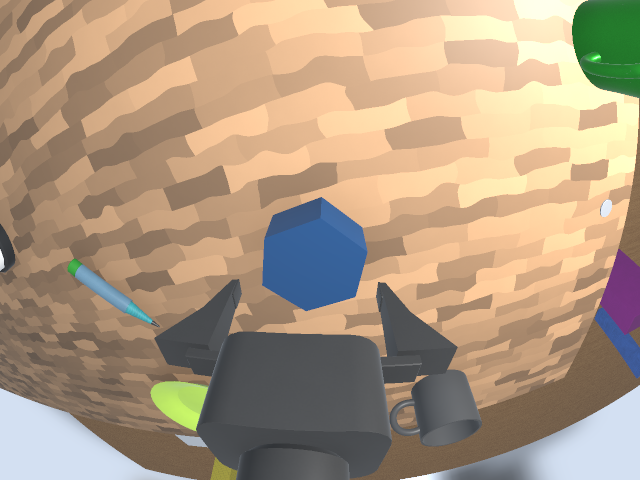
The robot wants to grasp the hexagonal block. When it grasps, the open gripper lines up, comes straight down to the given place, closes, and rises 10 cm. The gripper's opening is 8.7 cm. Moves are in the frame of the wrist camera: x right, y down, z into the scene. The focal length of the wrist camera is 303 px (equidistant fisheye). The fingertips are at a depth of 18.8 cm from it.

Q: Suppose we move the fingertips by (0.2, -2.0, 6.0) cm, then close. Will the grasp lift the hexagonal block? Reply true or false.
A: true

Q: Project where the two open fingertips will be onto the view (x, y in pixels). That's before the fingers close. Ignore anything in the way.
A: (261, 251) and (366, 253)

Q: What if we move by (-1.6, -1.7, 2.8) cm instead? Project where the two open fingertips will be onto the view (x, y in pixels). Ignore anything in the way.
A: (229, 257) and (347, 259)

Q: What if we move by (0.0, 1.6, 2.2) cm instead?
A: (249, 304) and (370, 306)

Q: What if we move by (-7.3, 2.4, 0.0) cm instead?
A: (147, 315) and (262, 326)

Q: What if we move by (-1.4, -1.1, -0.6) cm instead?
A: (216, 269) and (355, 273)

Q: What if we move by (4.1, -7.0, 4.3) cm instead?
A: (306, 188) and (416, 191)

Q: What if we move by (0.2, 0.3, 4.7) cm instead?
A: (258, 281) and (368, 283)

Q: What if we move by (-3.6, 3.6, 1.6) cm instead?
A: (202, 329) and (320, 336)

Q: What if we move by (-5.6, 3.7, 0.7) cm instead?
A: (172, 331) and (289, 341)
